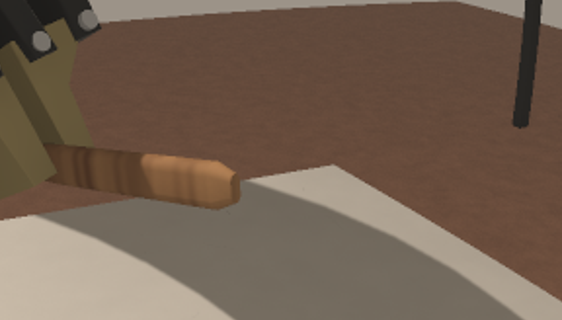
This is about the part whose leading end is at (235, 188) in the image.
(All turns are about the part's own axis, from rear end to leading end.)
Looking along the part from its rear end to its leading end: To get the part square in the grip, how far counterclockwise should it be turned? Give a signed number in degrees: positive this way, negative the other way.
-10
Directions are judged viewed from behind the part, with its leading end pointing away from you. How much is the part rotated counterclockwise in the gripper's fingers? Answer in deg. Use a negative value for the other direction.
10
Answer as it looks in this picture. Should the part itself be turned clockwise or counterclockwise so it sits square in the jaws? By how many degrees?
counterclockwise, 10 degrees
